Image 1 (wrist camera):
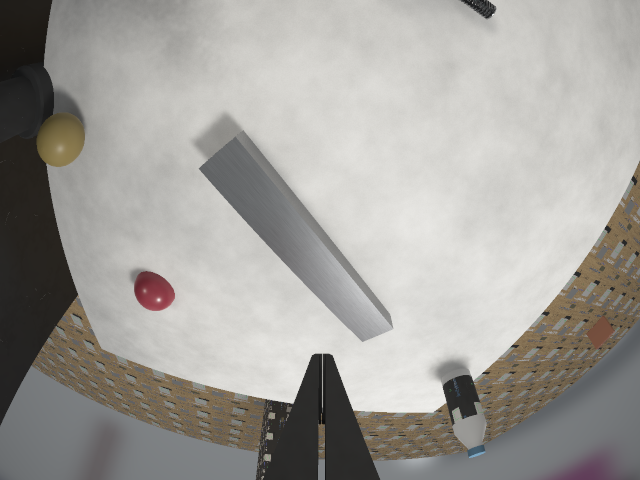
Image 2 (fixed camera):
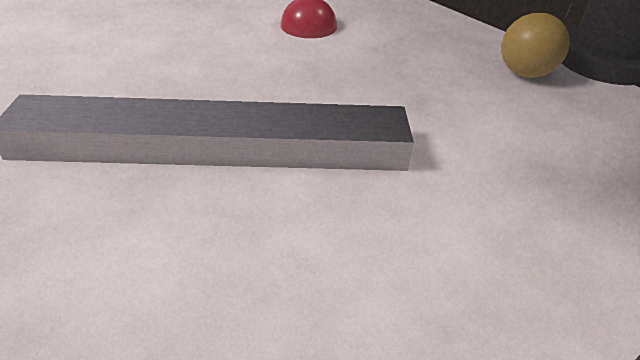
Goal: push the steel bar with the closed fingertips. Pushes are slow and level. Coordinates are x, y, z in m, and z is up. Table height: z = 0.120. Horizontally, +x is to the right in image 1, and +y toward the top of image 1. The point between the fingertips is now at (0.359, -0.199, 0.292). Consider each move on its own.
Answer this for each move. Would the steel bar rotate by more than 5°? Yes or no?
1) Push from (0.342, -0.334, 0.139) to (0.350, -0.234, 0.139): No
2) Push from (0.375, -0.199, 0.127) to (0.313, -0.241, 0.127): Yes
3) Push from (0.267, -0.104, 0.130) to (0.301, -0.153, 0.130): No
